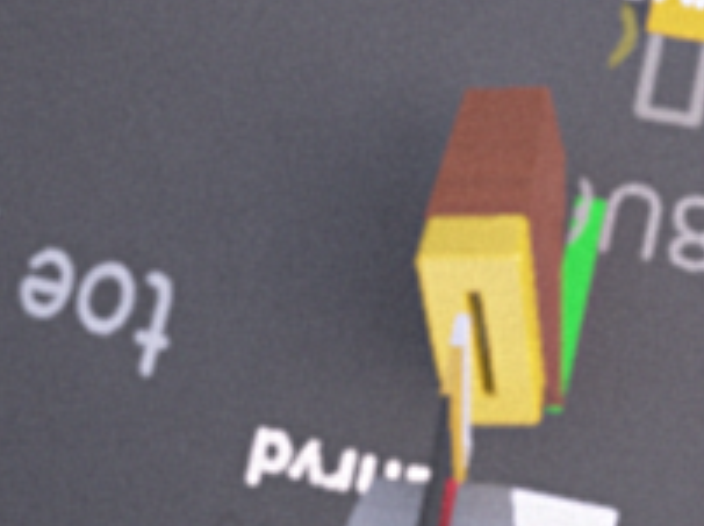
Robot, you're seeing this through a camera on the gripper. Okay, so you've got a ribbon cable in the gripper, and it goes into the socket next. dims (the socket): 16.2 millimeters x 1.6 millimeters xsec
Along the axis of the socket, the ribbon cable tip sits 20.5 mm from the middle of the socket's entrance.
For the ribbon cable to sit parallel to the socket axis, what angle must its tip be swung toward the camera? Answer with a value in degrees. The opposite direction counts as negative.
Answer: 3
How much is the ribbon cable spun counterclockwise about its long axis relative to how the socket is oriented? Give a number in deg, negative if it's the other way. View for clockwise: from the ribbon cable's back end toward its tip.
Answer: -7
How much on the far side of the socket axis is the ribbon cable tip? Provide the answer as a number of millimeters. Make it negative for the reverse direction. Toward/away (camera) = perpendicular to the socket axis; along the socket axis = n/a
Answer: -14.1
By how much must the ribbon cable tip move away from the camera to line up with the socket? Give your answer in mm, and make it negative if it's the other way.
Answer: 14.1
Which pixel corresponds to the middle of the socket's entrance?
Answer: [481, 347]
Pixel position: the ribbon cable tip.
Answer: [463, 383]
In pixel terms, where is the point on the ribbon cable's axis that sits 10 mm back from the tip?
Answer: [449, 463]
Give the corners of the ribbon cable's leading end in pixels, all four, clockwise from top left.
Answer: [457, 315], [468, 316], [469, 444], [459, 443]
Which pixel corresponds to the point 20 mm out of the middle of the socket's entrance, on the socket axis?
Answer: [457, 478]
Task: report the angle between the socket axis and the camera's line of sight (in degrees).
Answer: 43
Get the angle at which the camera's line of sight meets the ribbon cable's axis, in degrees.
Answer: 42
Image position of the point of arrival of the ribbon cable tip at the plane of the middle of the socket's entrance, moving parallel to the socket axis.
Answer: [489, 249]
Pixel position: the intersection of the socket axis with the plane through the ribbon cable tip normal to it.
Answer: [457, 482]
